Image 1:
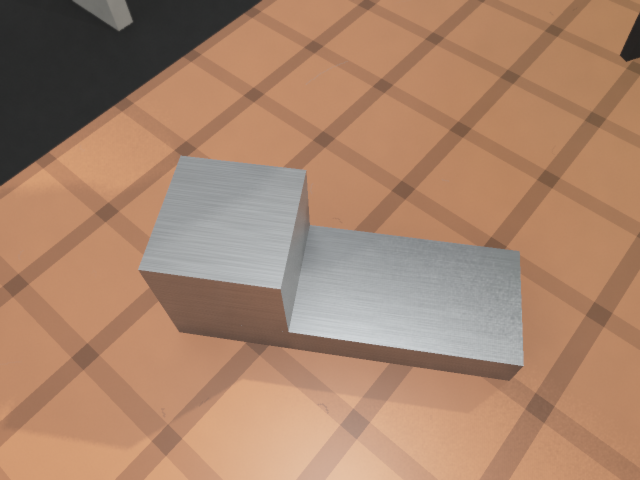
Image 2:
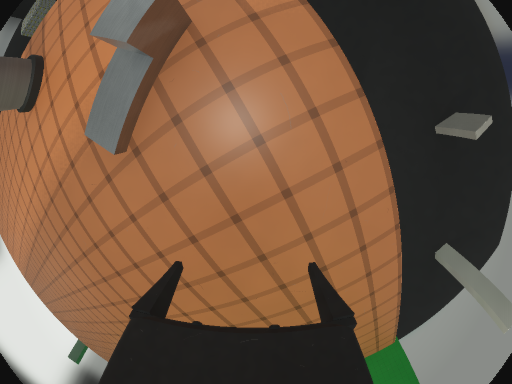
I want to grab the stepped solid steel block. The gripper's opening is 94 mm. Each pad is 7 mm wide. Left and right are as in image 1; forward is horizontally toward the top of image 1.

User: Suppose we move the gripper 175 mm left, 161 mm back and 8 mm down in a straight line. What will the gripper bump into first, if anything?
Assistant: Nothing
